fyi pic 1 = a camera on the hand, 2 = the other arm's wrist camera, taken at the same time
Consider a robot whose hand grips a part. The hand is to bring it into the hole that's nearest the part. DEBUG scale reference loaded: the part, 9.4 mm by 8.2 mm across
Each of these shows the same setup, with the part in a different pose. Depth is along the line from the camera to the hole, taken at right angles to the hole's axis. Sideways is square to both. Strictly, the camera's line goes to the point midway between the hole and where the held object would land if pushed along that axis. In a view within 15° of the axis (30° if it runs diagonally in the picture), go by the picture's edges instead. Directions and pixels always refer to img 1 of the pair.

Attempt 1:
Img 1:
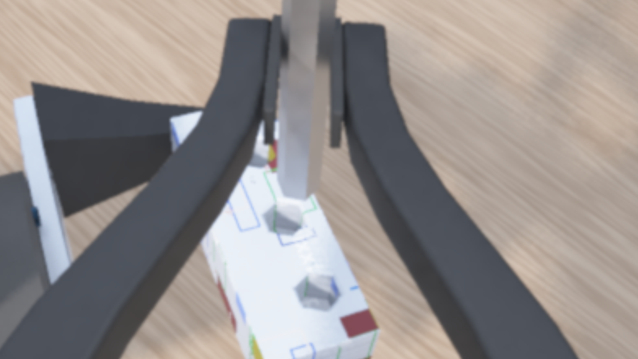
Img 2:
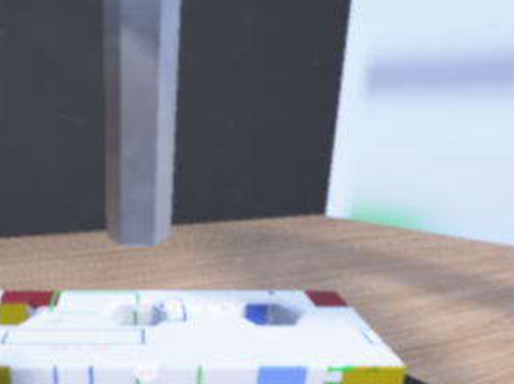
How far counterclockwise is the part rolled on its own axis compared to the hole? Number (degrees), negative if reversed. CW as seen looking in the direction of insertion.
-2.3
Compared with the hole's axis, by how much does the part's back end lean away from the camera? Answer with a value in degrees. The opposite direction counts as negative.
-1.1
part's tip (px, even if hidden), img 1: [298, 185]
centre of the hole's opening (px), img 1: [284, 216]

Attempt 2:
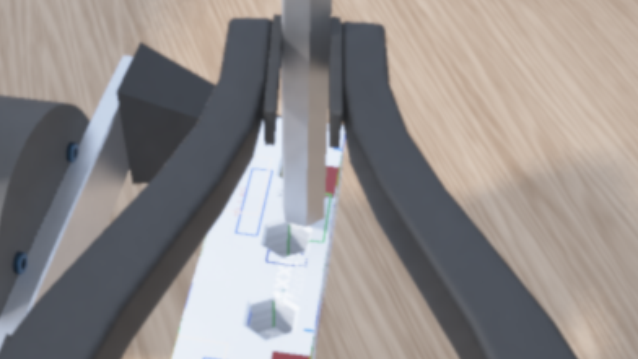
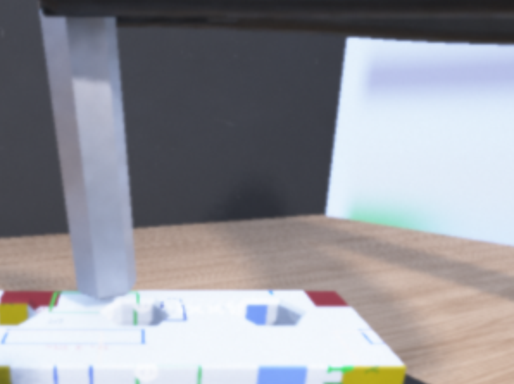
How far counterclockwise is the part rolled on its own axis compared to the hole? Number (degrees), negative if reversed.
15.1
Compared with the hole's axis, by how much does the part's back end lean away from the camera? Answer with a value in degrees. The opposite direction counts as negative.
4.9
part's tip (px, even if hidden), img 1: [303, 214]
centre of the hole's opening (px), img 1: [286, 237]

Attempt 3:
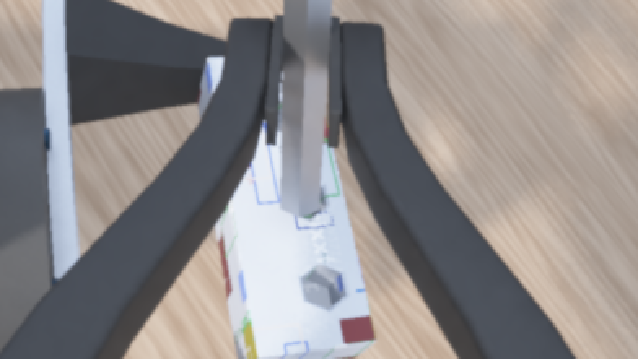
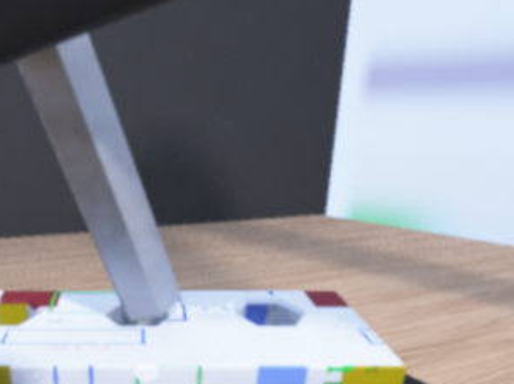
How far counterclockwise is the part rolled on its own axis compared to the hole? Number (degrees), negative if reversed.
-14.9
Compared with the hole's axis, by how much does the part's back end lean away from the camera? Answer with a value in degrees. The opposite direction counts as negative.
11.5
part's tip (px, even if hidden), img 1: [299, 203]
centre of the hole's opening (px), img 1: [305, 196]

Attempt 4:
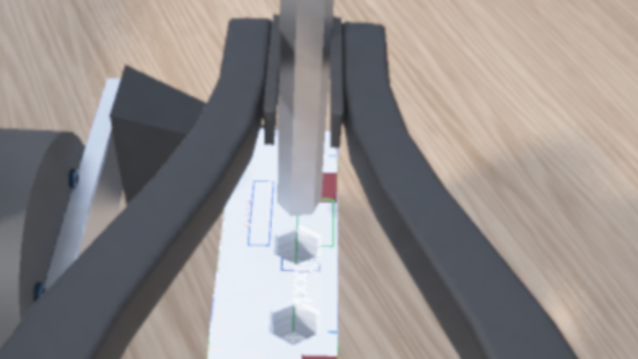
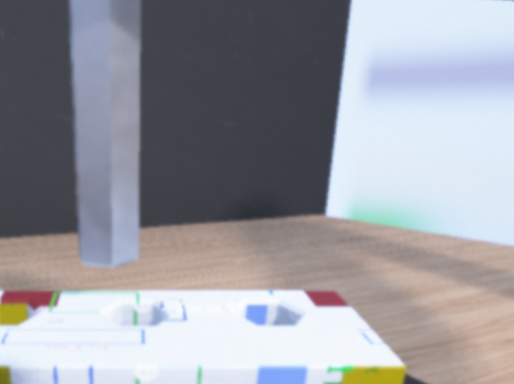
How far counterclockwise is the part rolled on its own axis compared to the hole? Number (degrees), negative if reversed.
-20.5
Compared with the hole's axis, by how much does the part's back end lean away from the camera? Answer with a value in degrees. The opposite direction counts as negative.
0.0
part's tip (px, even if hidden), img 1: [299, 203]
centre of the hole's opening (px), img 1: [297, 244]
